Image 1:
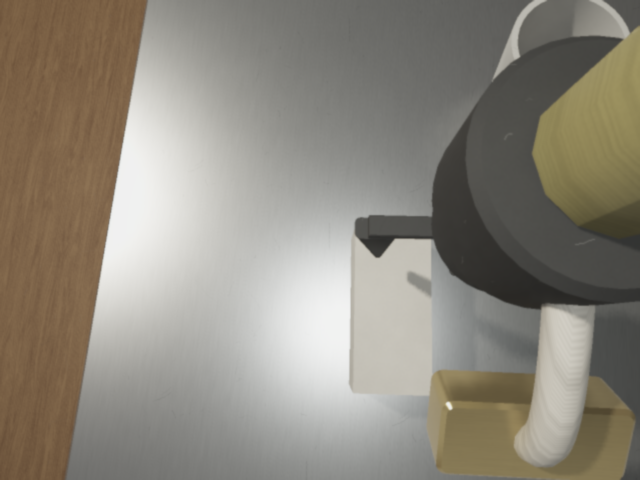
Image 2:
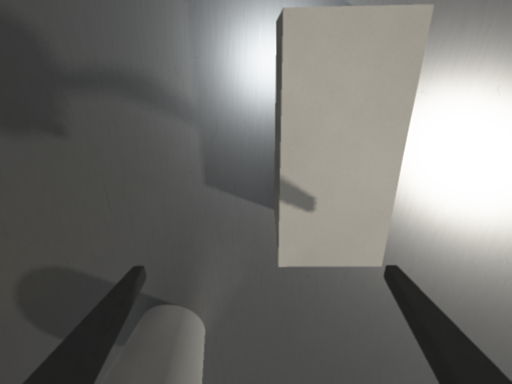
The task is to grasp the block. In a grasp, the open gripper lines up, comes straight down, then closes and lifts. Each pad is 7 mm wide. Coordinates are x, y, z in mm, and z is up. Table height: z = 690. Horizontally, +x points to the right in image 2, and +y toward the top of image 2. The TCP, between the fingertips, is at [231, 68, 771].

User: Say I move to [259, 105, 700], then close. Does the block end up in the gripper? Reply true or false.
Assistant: true
